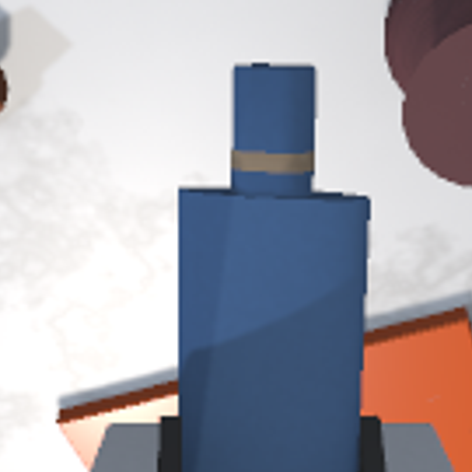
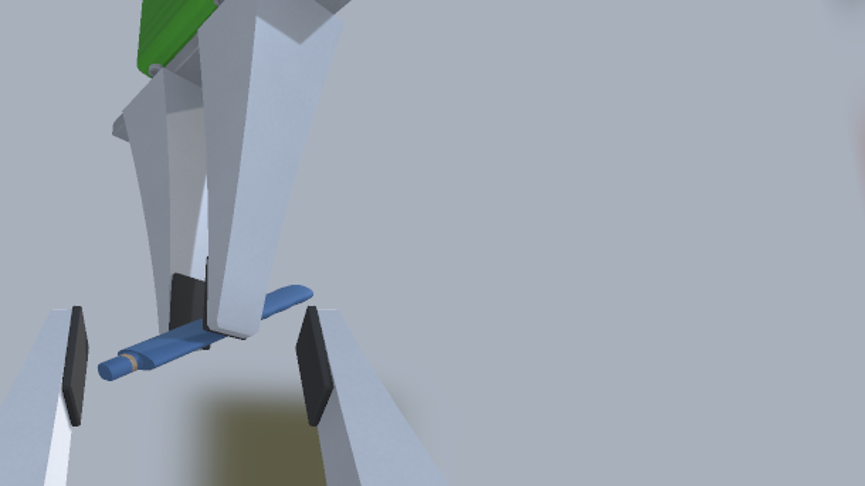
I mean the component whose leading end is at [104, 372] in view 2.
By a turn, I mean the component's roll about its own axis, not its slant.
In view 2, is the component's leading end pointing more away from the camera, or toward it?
Toward
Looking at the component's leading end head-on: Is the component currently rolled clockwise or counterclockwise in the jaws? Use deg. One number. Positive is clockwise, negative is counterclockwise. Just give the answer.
20
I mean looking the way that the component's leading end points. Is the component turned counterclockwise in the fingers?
Yes
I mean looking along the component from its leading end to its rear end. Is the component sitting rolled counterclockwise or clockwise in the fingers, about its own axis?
Clockwise
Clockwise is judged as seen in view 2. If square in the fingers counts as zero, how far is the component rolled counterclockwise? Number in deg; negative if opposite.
-20
